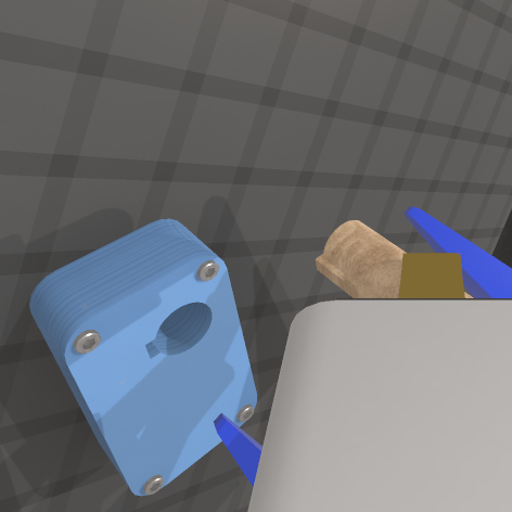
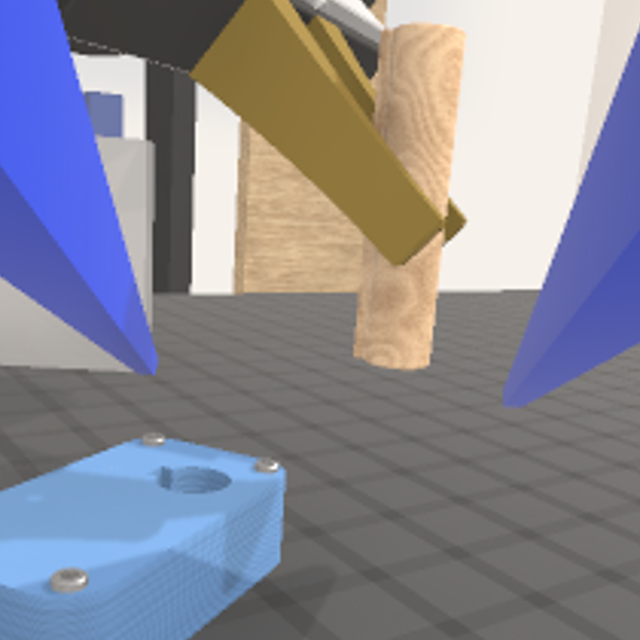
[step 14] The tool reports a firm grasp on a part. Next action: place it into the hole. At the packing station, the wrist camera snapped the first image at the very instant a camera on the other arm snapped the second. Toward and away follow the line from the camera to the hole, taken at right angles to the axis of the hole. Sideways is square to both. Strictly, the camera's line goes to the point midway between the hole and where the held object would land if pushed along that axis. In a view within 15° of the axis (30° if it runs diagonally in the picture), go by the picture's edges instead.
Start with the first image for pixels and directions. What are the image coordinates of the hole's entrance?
[184, 328]
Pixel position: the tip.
[343, 243]
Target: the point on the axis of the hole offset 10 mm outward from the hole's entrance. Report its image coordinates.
[204, 349]
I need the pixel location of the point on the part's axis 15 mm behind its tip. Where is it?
[383, 272]
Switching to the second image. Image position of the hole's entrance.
[193, 479]
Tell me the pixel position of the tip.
[396, 362]
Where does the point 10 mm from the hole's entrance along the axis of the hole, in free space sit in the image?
[195, 436]
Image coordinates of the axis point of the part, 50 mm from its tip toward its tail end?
[420, 122]
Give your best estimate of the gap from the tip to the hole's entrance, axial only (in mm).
27.5 mm
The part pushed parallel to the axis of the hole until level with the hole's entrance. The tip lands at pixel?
[384, 479]
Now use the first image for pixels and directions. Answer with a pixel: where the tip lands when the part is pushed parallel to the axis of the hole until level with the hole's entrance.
[280, 198]
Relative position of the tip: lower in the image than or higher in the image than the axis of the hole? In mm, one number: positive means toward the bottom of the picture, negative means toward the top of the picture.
-42.6
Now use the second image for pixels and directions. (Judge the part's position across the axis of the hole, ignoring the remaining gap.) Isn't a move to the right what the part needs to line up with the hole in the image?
No
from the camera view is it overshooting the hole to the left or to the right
to the right
